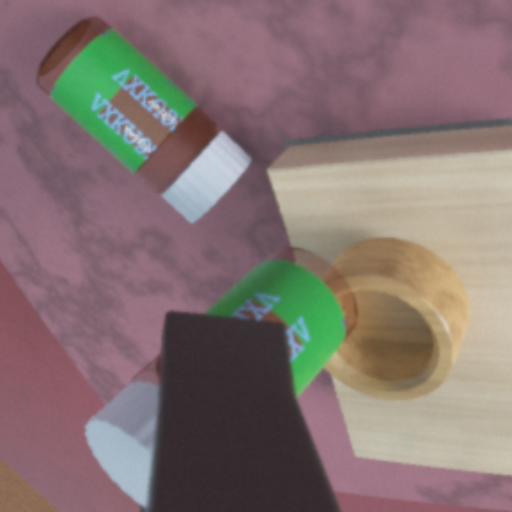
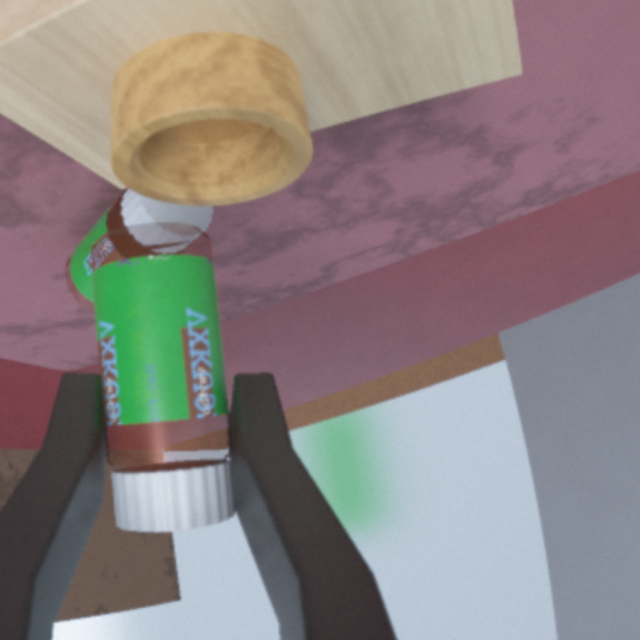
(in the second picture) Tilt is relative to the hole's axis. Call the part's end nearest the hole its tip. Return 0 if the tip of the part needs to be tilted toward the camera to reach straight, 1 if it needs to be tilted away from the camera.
1
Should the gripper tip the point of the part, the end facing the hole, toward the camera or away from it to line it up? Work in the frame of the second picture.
Away from it
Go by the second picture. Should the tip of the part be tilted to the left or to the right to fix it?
The tip should be tilted to the right.
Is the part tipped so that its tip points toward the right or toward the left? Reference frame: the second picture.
Its tip points toward the left.
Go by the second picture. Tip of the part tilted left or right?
Left
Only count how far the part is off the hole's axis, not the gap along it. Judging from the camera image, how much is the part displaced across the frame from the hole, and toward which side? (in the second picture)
14 mm toward the left
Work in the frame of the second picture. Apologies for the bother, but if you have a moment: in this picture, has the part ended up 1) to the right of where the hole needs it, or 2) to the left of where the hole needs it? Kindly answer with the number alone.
2
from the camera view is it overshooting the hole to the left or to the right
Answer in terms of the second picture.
to the left
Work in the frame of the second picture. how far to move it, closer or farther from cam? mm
closer, 18 mm
